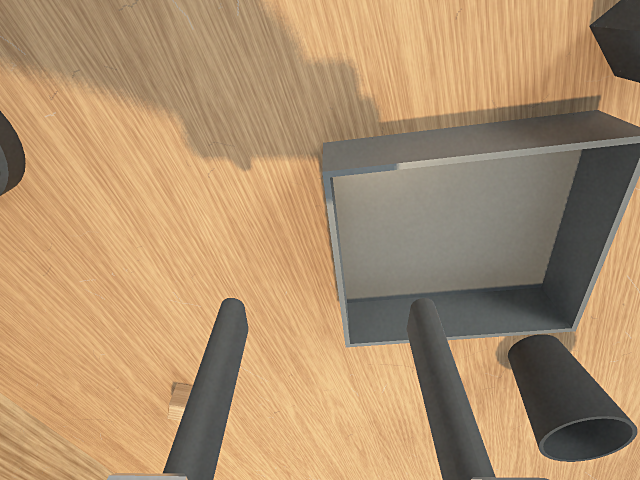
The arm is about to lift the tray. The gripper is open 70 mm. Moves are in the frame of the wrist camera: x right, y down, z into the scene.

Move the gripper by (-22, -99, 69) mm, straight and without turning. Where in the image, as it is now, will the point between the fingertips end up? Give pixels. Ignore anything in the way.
(289, 136)

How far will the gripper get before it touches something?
About 94 mm
